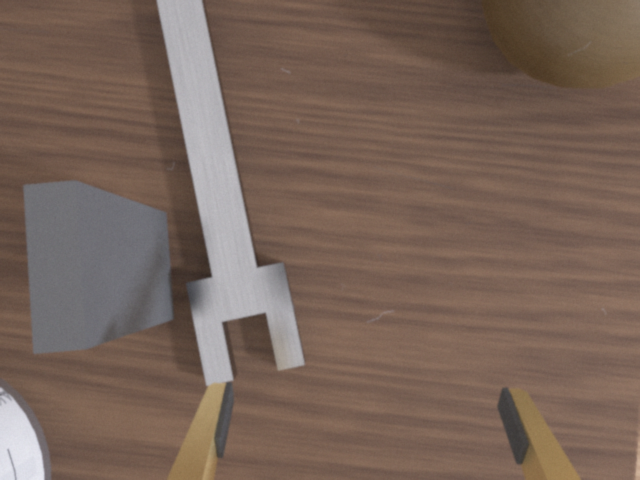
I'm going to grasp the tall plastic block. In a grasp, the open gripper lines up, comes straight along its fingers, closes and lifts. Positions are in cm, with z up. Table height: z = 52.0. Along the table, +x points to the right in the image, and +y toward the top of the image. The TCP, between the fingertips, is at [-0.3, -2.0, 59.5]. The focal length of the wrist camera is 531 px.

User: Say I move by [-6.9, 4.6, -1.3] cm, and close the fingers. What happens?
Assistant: It's held firmly, and lifts cleanly.

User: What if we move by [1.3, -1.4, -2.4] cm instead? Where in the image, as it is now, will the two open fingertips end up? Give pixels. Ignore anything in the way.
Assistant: [299, 424] and [520, 429]

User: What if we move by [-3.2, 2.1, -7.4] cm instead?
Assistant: [181, 285] and [342, 288]

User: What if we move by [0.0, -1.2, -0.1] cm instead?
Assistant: [233, 447] and [499, 453]

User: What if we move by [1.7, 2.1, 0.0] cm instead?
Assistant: [311, 295] and [575, 300]
